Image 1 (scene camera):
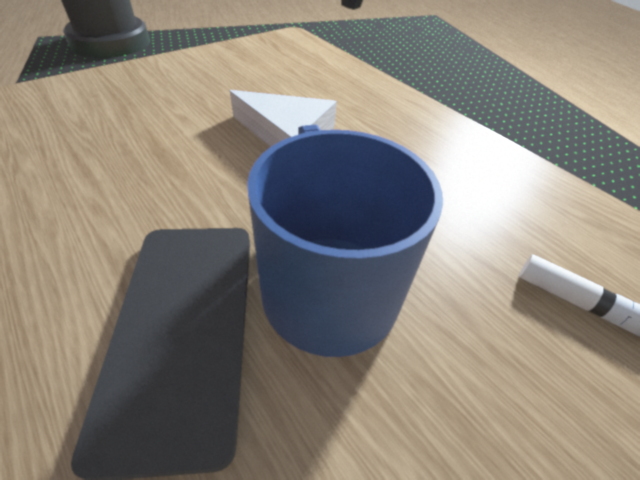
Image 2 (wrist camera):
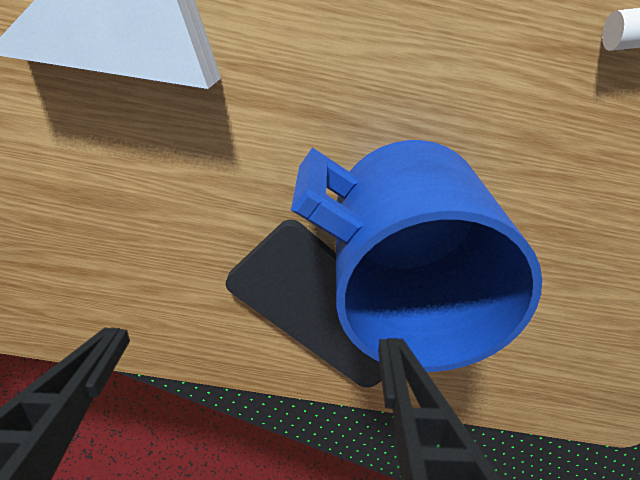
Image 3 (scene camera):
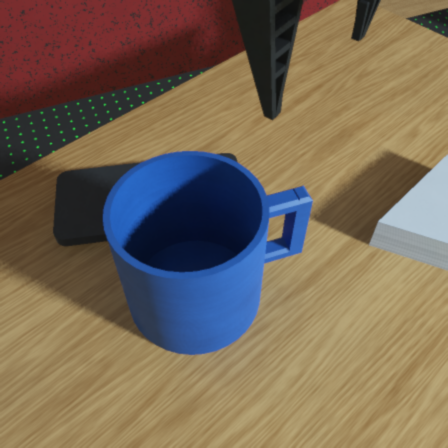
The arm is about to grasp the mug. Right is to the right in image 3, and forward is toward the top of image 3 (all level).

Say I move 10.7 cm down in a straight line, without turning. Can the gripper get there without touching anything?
No
